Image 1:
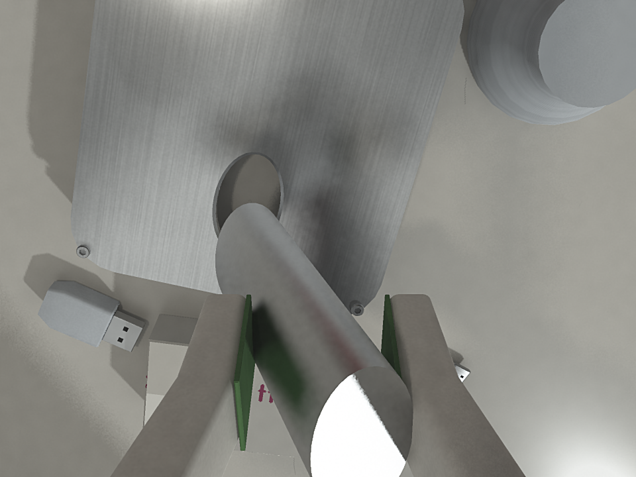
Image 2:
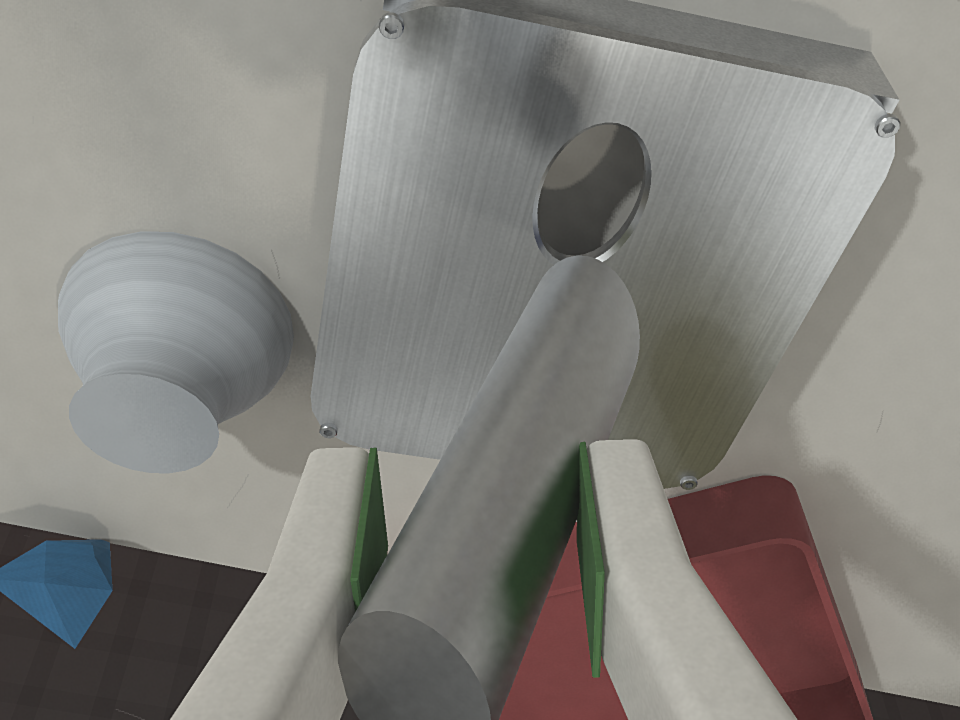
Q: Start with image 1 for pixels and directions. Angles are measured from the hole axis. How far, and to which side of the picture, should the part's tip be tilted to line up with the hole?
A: 20° to the right

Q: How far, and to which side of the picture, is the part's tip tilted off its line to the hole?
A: 20° to the left

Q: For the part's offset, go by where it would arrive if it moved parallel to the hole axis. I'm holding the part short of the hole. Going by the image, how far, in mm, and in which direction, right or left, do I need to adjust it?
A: 4.5 mm, left

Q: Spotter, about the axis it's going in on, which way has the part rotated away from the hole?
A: Counterclockwise
